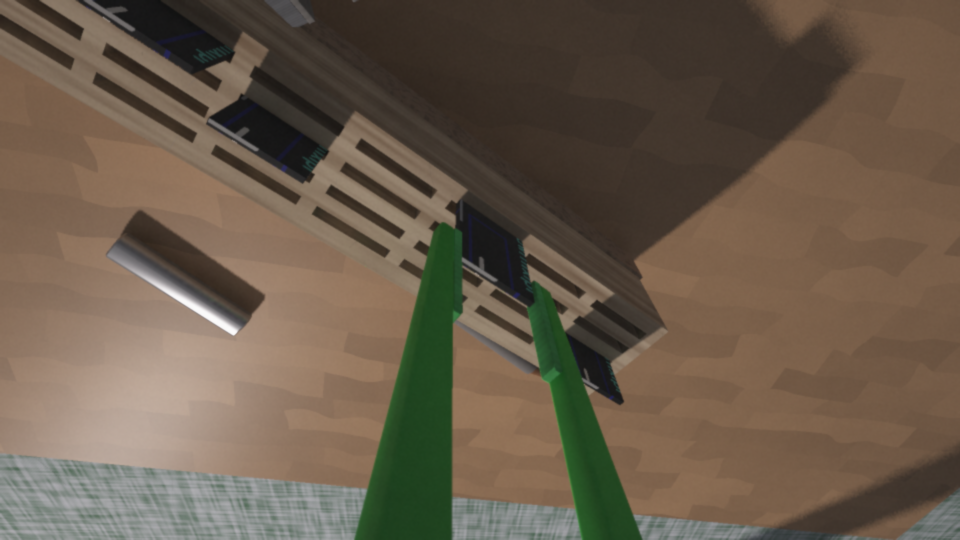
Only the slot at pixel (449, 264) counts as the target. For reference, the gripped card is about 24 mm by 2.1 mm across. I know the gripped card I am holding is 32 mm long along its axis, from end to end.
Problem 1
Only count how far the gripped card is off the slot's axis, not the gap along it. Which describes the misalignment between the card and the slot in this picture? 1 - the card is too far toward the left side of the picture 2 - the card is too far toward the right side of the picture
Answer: 2
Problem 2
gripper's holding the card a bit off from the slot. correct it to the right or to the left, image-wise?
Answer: to the left
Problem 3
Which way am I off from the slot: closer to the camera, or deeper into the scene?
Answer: Closer to the camera.
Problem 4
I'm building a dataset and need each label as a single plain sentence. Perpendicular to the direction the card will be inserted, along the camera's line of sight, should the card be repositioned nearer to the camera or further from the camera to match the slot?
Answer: It should be repositioned further from the camera.
